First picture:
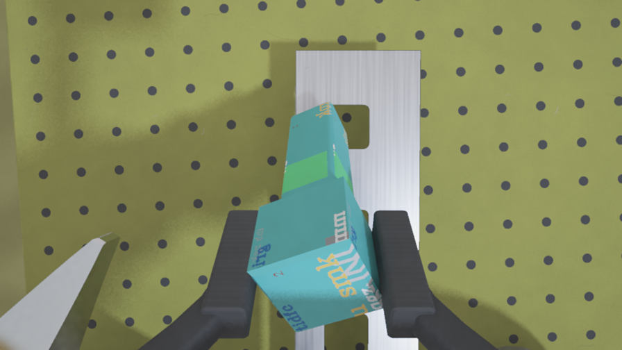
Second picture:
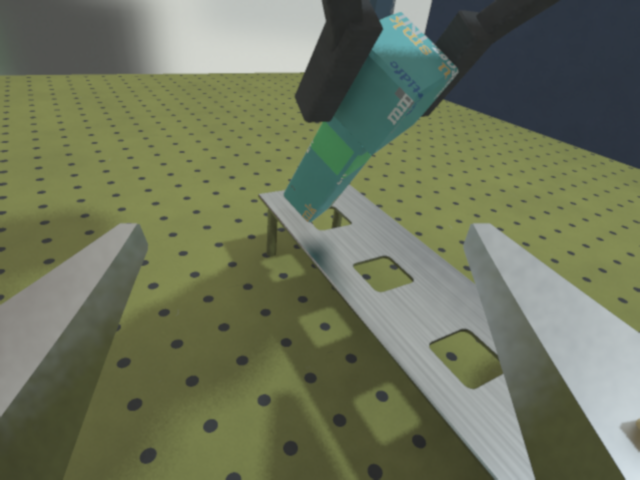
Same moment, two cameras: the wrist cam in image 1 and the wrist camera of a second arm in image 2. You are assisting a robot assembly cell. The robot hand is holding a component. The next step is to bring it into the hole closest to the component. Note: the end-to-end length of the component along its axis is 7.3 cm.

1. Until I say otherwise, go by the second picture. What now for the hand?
Swing the component's tail end 17° left and 29° away from the camera, pivoting on its tip. Turn it 24° clockwise, as seen from its tail end. Move the component 9 mm right and 7 mm away from the camera. Then push it straight in.
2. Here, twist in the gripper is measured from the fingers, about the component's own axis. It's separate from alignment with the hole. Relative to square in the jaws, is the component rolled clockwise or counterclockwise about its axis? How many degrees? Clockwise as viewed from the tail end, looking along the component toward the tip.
Counterclockwise, 24°
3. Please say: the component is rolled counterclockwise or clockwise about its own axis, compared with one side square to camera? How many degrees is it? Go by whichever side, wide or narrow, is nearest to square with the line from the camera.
Clockwise, 16°
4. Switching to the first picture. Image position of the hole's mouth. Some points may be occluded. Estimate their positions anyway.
(347, 126)
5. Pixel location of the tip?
(319, 127)
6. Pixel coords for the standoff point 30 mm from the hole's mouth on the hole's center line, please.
(353, 118)
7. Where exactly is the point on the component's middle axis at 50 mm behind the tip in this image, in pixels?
(319, 219)
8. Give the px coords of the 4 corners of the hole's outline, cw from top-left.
(325, 104), (369, 104), (369, 149), (324, 149)
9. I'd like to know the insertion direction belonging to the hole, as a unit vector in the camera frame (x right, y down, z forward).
[0.01, -0.02, 1.00]
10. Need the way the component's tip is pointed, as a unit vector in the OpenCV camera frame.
[0.00, -0.56, 0.83]
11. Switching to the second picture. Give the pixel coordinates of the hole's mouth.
(326, 217)
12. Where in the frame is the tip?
(308, 199)
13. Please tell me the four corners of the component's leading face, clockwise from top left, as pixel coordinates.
(281, 194), (308, 175), (334, 203), (308, 224)
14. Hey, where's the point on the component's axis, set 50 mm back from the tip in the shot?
(365, 115)
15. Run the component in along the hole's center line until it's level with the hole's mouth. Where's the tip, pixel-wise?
(306, 223)
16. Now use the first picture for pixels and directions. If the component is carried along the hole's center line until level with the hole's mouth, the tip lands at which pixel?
(319, 130)
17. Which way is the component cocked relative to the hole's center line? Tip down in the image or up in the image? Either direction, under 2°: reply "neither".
Up
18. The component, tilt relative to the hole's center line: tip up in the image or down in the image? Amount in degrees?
Up, 33°
